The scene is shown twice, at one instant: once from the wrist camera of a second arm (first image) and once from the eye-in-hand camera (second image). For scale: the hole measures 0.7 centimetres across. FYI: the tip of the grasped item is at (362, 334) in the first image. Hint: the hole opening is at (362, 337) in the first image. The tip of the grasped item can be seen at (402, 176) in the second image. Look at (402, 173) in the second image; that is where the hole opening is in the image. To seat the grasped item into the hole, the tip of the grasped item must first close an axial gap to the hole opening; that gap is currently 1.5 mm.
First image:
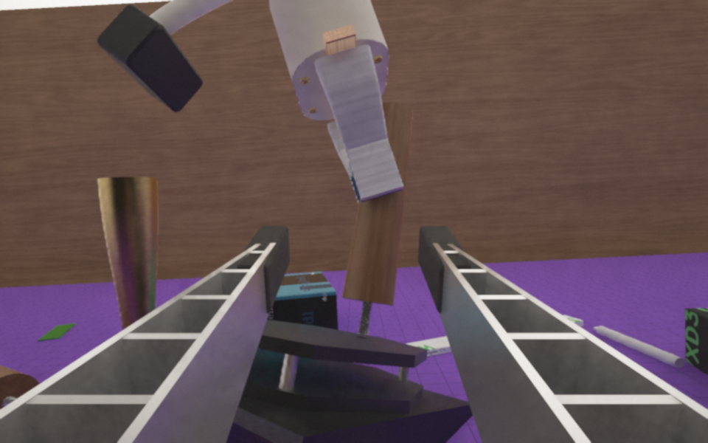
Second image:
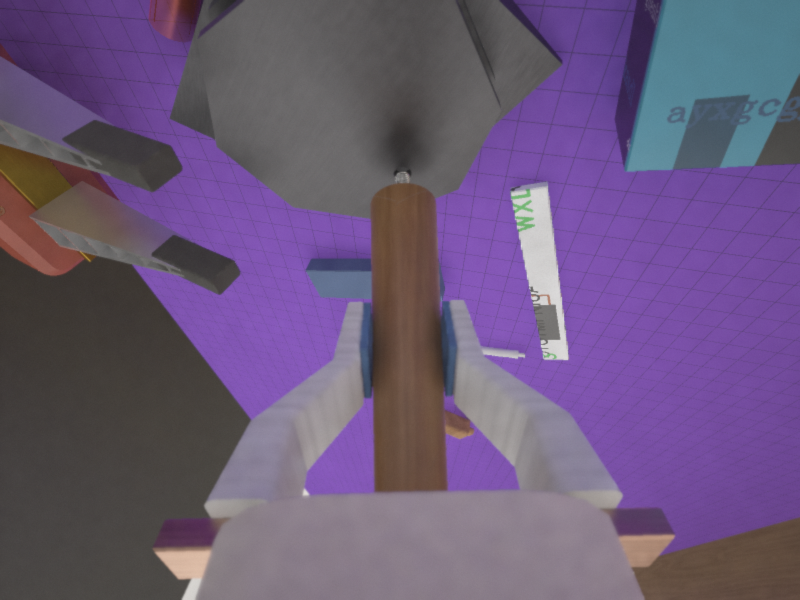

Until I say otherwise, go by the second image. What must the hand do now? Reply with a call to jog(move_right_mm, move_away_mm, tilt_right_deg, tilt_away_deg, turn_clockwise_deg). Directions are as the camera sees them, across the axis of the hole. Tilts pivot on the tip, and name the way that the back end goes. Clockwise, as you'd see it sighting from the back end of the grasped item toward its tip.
jog(0.0, 0.0, 0, 0, 0)

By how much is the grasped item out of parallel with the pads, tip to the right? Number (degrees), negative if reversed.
0
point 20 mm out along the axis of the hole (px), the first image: (368, 297)
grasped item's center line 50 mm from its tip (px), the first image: (376, 237)
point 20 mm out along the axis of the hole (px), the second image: (403, 210)
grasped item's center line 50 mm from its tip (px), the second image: (405, 278)
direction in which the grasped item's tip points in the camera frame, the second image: [-0.02, -0.88, 0.47]
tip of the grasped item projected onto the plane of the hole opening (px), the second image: (402, 173)
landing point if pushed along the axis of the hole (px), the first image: (362, 337)
